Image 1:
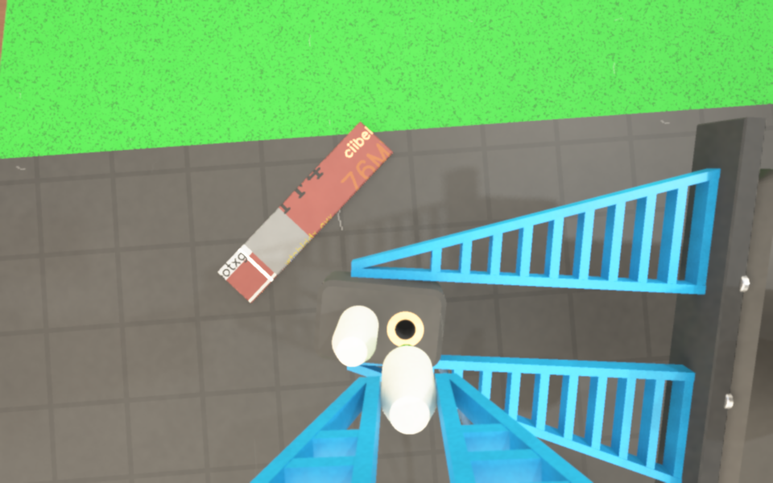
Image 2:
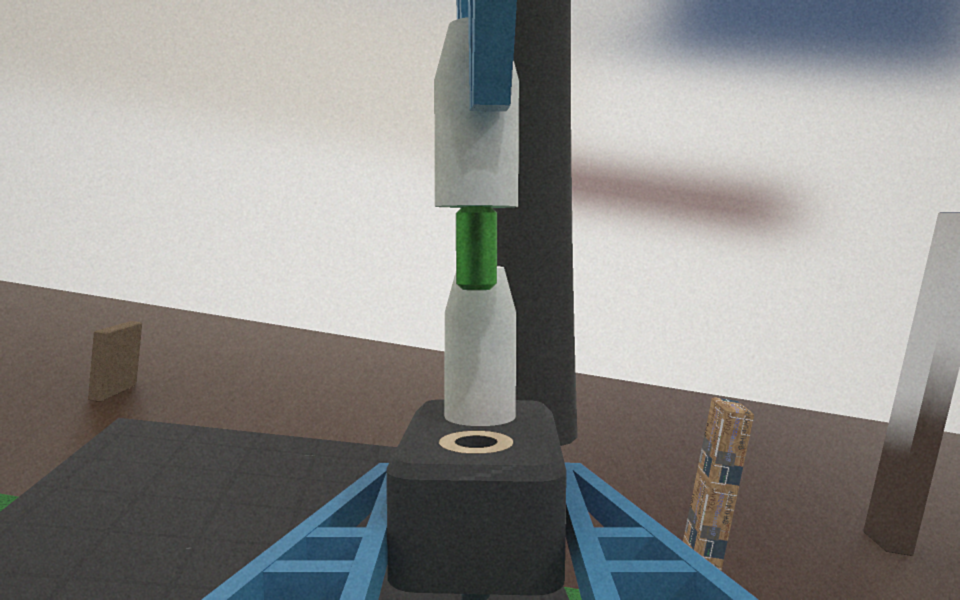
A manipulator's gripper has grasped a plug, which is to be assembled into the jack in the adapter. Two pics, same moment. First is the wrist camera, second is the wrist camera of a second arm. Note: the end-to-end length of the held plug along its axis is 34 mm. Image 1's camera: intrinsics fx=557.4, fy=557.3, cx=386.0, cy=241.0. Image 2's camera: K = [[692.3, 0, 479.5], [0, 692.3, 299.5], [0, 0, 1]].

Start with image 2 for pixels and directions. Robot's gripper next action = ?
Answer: It's lined up and straight, so guide it straight in.
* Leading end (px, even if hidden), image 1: (406,353)
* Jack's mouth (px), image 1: (405,329)
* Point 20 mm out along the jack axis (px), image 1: (406,352)
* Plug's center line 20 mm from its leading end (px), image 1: (408,385)
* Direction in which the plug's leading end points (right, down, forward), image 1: [0.02, -0.12, 0.99]
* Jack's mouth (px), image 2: (476,441)
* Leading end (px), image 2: (476,289)
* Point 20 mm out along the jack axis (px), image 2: (476,296)
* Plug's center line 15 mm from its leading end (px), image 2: (476,176)
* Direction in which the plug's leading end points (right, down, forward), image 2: [0.00, 1.00, 0.10]
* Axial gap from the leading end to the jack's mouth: 21 mm
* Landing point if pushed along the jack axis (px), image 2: (476,441)
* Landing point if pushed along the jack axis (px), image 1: (405,329)
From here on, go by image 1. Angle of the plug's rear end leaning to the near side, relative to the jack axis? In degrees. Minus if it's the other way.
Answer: 0
